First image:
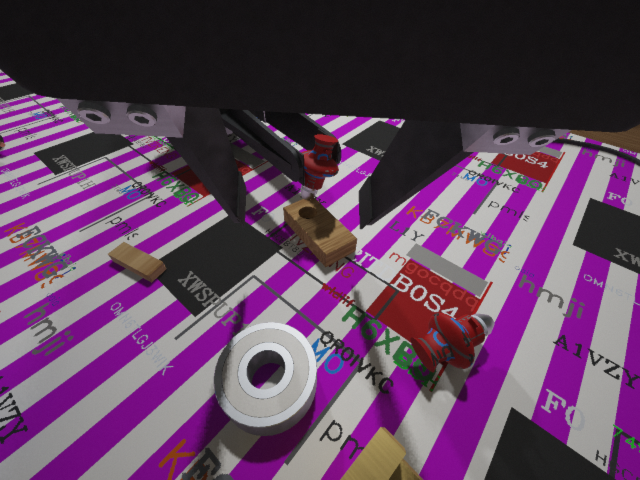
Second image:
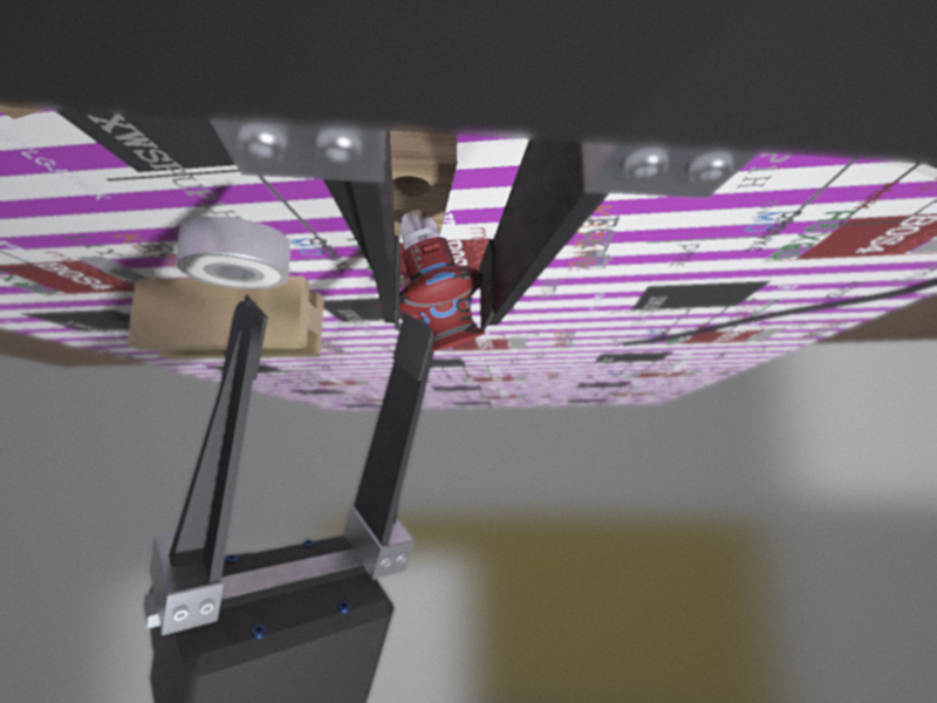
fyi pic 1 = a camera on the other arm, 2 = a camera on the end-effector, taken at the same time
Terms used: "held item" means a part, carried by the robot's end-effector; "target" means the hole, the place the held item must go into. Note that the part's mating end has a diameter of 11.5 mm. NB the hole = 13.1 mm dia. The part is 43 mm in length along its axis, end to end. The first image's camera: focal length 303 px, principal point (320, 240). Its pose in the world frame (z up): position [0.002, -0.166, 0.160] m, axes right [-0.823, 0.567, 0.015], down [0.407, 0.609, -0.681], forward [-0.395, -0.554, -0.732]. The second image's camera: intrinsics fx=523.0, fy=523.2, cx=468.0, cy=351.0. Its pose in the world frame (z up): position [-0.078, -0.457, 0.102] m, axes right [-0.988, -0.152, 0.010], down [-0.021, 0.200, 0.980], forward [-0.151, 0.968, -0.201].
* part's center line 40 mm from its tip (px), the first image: (325, 142)
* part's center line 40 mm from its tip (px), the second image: (456, 334)
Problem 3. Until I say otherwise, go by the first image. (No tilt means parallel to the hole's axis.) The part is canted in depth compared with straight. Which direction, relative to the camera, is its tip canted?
Toward the camera
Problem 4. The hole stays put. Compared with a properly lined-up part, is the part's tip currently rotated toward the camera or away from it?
The tip is rotated 9° toward the camera.
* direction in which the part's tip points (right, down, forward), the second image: [-0.34, -0.93, 0.11]
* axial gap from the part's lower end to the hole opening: 11.3 mm
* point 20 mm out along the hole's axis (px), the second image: (409, 244)
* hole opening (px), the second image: (410, 186)
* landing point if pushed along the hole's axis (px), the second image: (413, 182)
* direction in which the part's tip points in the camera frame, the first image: [-0.31, 0.76, 0.57]
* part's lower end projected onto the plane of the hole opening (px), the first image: (306, 210)
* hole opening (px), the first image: (307, 212)
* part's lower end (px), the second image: (412, 215)
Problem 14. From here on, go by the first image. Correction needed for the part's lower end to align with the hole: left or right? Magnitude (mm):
right, 0.6 mm
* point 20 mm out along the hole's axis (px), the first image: (307, 189)
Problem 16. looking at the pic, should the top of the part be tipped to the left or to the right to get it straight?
left
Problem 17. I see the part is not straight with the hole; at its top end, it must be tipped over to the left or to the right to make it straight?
It must be tipped to the left.
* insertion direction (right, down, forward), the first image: [-0.02, 0.68, 0.73]
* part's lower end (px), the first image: (306, 197)
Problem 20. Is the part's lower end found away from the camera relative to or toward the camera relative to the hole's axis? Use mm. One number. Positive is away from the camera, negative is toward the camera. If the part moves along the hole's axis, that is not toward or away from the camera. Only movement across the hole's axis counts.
2.6
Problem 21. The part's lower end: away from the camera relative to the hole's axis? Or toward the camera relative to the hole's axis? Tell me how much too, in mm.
away, 2.6 mm
